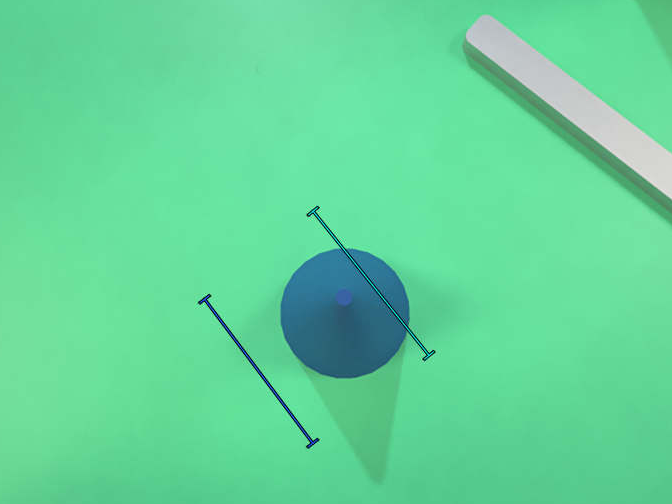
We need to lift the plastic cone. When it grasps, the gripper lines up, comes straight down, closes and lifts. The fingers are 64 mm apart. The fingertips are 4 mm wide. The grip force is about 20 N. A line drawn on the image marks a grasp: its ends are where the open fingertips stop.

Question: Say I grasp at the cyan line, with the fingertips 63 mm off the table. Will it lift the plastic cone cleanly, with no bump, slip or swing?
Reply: No.
